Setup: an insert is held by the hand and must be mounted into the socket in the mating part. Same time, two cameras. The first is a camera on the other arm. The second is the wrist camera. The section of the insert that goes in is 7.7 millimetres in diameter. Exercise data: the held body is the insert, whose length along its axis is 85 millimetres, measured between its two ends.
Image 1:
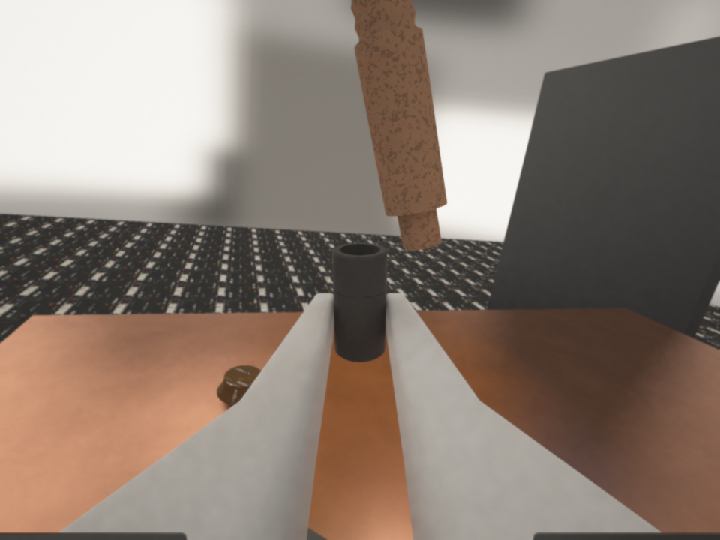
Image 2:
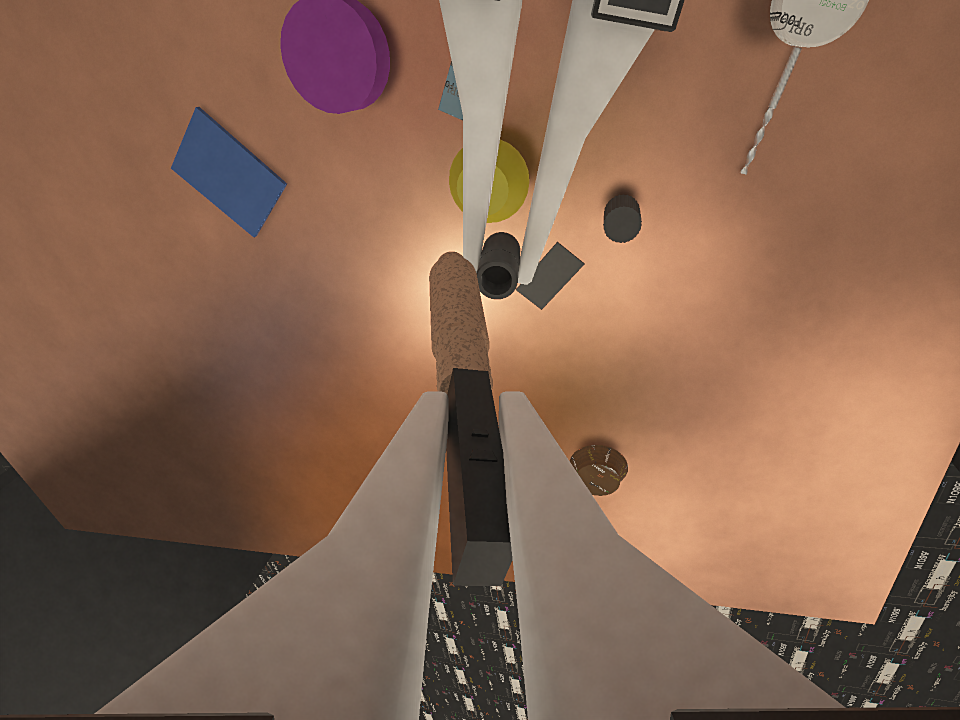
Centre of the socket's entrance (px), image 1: (359,249)
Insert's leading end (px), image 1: (422,244)
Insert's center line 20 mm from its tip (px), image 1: (404,141)
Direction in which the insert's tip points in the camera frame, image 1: [0.20, 0.94, 0.26]
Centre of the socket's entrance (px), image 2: (496,280)
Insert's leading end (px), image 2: (451,264)
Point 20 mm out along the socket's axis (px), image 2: (490,314)
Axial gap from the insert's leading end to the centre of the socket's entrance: 2 mm
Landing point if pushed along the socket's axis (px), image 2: (452,261)
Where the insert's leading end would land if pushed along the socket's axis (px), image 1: (421,253)

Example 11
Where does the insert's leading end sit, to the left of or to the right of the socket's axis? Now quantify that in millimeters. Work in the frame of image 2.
13 mm left

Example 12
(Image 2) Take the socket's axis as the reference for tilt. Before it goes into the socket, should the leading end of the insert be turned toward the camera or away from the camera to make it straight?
away

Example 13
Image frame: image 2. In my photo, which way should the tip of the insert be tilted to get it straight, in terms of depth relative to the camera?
Away from the camera

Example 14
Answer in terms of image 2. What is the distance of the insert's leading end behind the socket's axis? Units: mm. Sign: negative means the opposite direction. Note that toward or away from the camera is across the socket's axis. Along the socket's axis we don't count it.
-2

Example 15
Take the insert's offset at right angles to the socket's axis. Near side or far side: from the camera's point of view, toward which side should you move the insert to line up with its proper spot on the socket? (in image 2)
Far side

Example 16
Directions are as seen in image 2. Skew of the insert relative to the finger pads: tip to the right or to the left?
Left

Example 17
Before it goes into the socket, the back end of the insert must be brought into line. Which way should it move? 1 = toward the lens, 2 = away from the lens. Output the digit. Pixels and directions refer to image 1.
1

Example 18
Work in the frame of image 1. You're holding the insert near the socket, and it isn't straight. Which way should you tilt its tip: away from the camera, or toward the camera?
away
